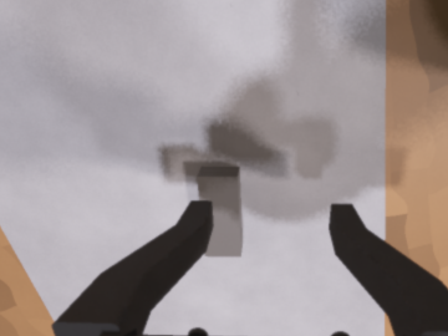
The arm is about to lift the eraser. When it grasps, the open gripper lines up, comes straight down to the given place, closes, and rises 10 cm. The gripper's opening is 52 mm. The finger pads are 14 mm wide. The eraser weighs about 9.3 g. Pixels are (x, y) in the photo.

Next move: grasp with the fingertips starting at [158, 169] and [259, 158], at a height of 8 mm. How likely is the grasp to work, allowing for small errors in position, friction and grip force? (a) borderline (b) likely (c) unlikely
a
